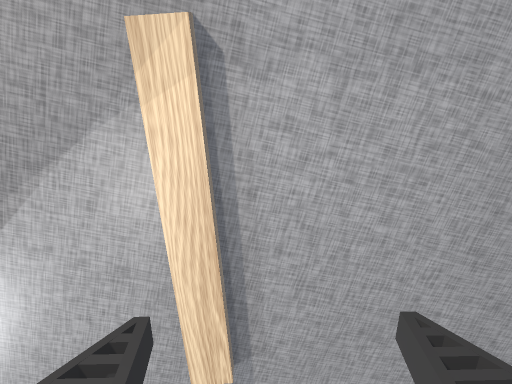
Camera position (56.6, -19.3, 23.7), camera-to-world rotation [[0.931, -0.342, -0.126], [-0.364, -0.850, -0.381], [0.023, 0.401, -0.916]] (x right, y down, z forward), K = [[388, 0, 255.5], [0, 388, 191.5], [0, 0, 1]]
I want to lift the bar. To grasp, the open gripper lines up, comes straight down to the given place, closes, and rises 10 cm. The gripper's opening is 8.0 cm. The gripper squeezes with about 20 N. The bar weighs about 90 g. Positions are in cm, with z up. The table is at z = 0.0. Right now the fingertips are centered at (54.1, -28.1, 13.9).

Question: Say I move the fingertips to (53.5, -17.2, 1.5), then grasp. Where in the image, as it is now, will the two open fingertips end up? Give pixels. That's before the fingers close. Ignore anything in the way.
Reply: (95, 4) and (252, 3)

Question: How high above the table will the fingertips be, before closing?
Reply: 1.5 cm

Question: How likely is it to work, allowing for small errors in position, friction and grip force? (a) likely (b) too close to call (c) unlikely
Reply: b

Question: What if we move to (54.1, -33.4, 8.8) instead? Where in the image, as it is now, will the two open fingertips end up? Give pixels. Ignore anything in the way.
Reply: (224, 331) and (385, 328)
